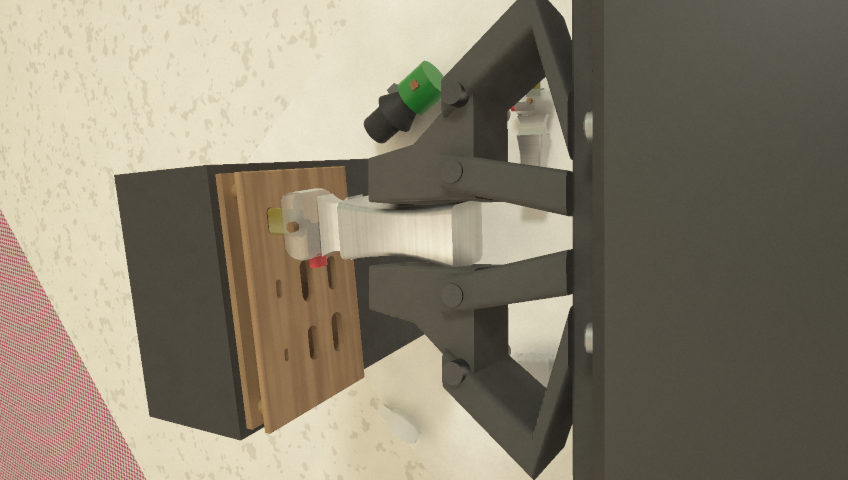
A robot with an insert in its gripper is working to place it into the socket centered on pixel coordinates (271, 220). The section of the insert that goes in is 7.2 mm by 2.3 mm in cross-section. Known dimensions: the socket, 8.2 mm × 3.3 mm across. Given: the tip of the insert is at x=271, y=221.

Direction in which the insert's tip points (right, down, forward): [-0.85, -0.06, 0.53]

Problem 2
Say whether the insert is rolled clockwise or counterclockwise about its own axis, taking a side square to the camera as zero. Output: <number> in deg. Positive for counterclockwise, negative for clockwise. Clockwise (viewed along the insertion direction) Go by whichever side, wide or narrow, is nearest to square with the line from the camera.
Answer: 12
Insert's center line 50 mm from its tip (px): x=430, y=231

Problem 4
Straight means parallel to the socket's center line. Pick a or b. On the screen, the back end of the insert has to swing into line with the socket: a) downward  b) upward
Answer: b

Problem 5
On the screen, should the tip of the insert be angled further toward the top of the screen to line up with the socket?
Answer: No

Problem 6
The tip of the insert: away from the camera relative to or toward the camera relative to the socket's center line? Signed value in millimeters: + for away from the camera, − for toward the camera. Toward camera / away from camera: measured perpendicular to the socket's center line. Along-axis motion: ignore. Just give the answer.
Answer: -12.6

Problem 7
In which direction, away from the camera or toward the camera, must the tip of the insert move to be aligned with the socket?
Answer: Away
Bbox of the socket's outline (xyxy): [266, 207, 276, 234]

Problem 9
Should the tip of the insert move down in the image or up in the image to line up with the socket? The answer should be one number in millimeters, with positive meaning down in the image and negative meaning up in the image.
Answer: -0.1
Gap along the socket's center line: 13.0 mm

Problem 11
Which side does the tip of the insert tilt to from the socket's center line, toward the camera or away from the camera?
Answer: Away

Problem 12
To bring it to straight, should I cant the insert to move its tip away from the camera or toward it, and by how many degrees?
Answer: Tip toward the camera, 2°

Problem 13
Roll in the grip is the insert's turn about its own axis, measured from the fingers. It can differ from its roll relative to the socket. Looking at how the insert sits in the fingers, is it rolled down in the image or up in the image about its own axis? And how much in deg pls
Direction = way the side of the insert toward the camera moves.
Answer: Down, 10°

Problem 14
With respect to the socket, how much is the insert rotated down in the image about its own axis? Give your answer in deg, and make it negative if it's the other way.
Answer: 2

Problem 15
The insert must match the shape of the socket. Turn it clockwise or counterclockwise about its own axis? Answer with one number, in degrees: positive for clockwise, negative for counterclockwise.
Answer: 2
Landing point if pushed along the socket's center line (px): x=238, y=222
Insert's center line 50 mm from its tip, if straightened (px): x=433, y=216
